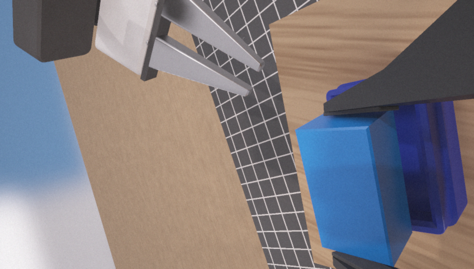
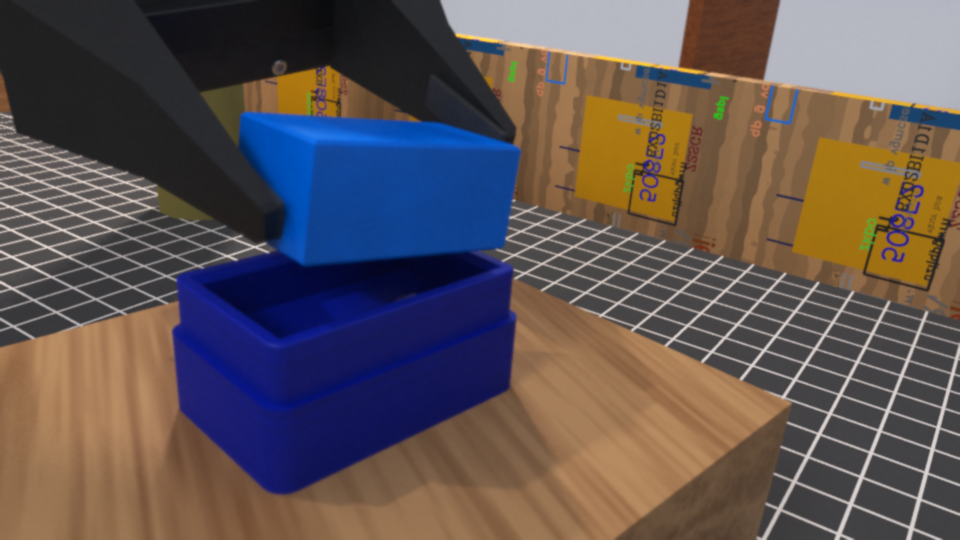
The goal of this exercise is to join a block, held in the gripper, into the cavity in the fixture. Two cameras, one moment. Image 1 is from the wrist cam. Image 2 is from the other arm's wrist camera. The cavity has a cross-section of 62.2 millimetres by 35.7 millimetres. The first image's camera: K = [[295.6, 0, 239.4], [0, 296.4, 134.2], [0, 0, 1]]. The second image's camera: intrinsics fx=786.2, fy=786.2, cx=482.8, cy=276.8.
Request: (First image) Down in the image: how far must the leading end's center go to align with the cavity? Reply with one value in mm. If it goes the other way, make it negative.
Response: -4.8

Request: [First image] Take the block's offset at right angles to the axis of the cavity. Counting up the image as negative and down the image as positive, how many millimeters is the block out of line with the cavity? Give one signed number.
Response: +4.8 mm

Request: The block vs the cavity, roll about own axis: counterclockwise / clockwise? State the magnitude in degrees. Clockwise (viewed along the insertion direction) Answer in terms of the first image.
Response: 3.0 degrees clockwise

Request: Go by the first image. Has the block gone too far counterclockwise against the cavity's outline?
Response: No

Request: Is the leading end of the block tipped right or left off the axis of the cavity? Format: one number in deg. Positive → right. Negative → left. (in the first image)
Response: -2.7

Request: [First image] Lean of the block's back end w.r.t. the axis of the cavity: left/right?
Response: right

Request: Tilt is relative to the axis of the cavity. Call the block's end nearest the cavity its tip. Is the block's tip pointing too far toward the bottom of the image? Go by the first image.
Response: No

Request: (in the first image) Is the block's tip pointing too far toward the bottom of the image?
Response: No

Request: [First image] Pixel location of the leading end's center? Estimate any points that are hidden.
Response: [366, 169]

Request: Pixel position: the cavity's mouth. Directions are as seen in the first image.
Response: [379, 156]

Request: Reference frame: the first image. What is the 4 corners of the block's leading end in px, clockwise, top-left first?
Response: [326, 114], [391, 108], [410, 229], [347, 217]

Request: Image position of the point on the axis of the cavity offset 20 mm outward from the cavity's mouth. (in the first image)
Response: [360, 167]

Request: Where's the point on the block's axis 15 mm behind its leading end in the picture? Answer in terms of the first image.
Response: [353, 183]

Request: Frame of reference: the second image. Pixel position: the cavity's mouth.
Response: [353, 271]

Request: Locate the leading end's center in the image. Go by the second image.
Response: [374, 238]

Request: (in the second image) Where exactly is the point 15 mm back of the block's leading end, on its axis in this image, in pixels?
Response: [382, 178]

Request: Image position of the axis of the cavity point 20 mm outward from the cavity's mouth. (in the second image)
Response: [354, 194]

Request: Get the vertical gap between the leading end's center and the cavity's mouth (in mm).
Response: 8.8

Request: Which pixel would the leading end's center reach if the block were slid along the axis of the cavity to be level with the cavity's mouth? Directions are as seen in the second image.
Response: [374, 271]

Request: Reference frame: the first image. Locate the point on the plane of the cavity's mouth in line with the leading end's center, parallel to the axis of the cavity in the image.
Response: [374, 164]

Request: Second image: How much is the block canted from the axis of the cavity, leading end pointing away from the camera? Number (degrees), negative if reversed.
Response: -5.1

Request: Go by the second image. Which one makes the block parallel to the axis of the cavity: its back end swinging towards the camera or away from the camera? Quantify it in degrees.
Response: 5.1 degrees towards
